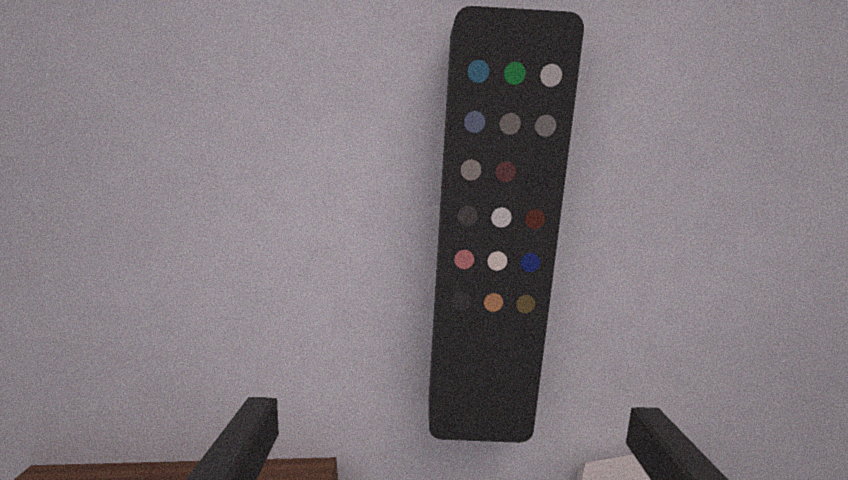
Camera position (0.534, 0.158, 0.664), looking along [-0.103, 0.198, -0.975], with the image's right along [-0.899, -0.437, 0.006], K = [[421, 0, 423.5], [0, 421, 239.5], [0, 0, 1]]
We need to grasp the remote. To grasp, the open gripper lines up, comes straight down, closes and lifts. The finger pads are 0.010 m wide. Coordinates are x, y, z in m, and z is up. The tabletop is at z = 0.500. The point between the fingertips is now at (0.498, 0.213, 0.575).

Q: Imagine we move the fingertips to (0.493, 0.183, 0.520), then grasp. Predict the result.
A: The fingers miss it, and close on air.

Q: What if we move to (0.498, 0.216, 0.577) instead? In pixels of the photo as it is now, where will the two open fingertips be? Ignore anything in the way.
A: (269, 434) and (623, 443)

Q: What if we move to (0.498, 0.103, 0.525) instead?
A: (466, 24) and (741, 35)
